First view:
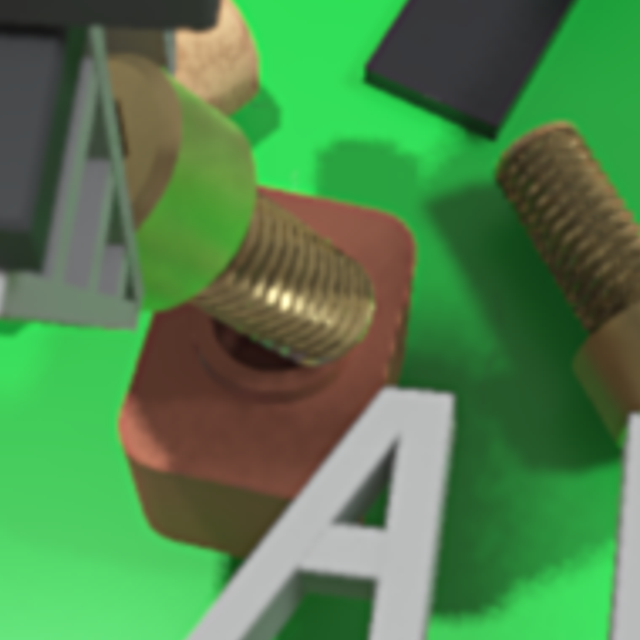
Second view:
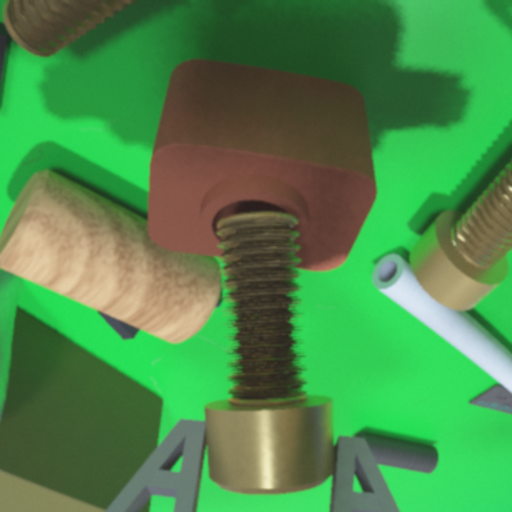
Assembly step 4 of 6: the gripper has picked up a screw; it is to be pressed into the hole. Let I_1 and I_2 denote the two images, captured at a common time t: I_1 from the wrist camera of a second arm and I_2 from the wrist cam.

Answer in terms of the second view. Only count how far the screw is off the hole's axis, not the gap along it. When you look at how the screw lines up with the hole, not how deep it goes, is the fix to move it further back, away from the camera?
Yes

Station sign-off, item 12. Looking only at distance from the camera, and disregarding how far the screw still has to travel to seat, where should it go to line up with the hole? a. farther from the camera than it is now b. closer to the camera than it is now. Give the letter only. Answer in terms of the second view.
a

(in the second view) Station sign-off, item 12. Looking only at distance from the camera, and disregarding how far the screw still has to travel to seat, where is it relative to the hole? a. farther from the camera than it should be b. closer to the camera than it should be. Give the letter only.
b

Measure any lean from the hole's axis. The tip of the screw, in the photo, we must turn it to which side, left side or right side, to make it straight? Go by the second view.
right

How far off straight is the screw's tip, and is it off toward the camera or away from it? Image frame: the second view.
31°, toward the camera

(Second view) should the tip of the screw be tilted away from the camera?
yes
